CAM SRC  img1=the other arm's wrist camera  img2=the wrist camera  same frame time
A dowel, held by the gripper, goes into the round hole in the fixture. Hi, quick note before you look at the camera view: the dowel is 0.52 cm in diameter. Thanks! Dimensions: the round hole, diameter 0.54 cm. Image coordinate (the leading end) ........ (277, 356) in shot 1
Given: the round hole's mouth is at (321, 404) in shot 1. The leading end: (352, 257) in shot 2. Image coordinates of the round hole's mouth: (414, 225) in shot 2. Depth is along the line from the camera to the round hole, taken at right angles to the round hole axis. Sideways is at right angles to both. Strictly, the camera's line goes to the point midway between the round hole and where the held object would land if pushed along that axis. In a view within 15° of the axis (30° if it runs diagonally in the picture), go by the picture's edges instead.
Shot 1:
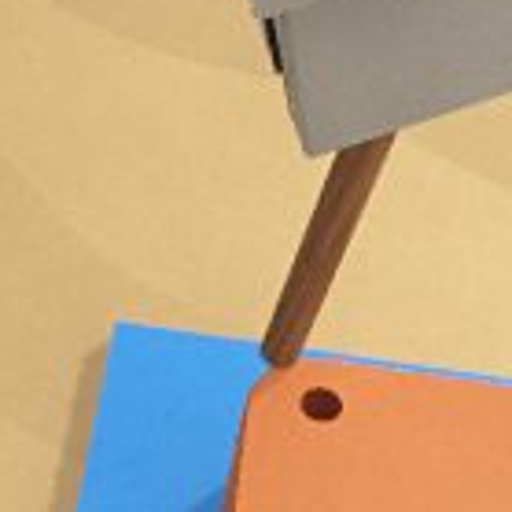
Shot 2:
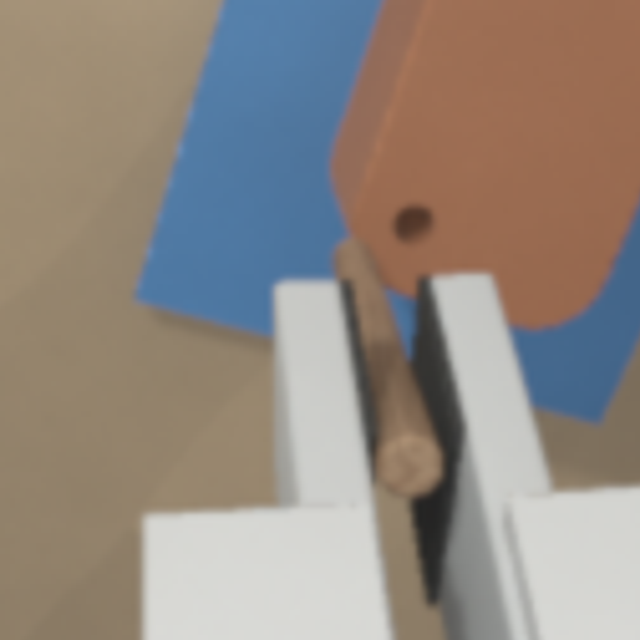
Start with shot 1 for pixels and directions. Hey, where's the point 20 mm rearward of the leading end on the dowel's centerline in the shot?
(324, 244)
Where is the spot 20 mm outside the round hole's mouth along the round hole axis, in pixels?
(353, 304)
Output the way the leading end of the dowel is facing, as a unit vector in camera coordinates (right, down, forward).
[-0.14, 0.57, 0.81]
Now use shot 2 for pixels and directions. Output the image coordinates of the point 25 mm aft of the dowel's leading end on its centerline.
(367, 312)
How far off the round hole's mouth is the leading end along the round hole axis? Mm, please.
0.5 mm
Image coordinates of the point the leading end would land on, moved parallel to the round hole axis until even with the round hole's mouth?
(351, 256)
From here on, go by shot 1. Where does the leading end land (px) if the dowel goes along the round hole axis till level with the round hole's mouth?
(276, 358)
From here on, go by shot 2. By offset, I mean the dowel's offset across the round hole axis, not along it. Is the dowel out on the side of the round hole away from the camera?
Yes
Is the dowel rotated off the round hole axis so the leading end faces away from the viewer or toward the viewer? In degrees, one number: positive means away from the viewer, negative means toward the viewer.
+8.6
